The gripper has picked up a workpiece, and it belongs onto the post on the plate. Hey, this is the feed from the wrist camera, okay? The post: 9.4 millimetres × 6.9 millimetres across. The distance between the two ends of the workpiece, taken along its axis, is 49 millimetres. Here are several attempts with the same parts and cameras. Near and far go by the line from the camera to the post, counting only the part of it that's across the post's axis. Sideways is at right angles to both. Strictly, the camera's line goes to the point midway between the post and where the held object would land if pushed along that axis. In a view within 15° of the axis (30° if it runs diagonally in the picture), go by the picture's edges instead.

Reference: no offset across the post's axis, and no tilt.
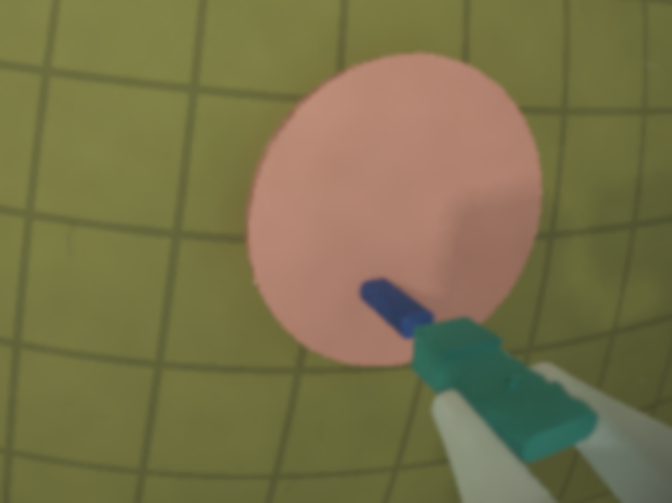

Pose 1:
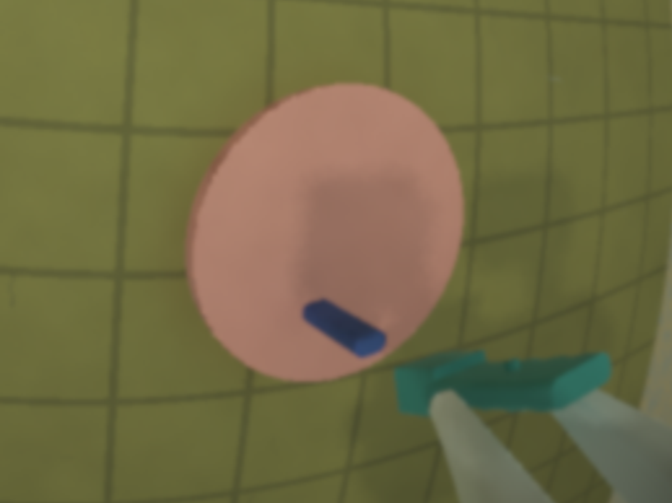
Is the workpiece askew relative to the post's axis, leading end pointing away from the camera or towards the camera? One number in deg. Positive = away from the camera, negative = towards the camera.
15
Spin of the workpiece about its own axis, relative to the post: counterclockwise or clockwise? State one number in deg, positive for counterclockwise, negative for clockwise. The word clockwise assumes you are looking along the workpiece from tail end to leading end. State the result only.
-3
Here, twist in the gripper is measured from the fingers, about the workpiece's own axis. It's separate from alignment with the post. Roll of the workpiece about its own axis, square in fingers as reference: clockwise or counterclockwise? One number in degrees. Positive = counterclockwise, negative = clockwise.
4
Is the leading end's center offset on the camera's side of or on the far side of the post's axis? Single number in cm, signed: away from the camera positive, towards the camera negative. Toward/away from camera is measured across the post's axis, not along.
-0.12

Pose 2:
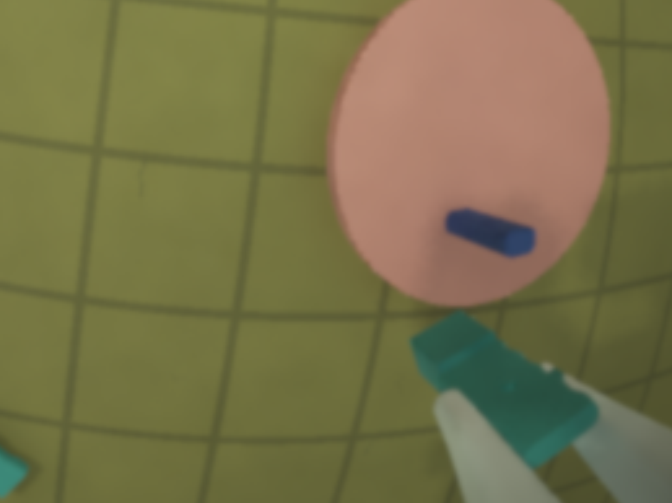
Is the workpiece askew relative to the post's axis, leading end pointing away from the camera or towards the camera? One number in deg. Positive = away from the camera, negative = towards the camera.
0
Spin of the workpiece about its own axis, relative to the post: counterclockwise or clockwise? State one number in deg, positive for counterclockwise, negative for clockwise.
21
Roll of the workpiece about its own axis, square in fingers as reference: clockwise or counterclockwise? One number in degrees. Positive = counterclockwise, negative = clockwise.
21
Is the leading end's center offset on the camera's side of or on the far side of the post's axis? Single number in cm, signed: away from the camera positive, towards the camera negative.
-0.57

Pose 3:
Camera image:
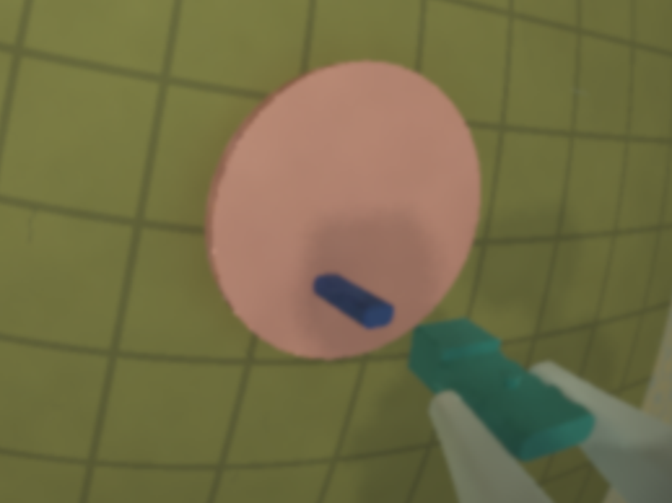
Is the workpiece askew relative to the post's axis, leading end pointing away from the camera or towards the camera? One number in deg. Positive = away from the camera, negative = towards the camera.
9
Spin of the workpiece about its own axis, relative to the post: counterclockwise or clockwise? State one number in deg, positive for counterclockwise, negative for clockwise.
0
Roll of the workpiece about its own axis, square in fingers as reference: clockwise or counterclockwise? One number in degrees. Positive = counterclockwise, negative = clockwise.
-4
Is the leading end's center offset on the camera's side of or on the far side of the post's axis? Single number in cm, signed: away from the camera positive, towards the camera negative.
0.04

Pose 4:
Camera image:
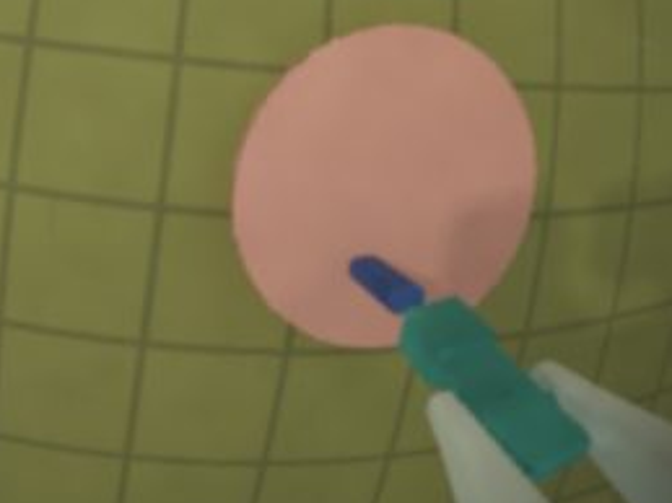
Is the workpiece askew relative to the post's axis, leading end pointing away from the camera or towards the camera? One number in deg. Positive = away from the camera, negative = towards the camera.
-17
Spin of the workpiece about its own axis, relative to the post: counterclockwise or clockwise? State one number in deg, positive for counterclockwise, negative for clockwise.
0
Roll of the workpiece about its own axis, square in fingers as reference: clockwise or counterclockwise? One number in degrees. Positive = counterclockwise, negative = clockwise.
-1
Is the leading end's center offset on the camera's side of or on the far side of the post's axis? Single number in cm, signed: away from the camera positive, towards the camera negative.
0.12
